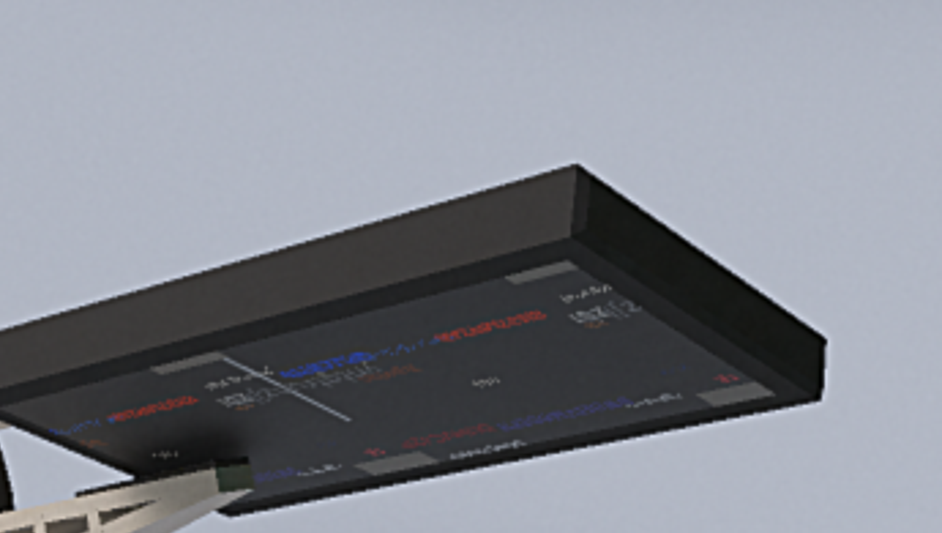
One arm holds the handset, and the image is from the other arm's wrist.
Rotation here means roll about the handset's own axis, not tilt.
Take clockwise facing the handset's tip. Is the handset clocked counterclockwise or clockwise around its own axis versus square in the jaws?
Clockwise
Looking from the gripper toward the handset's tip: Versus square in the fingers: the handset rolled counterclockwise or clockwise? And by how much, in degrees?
Counterclockwise, 24.3°
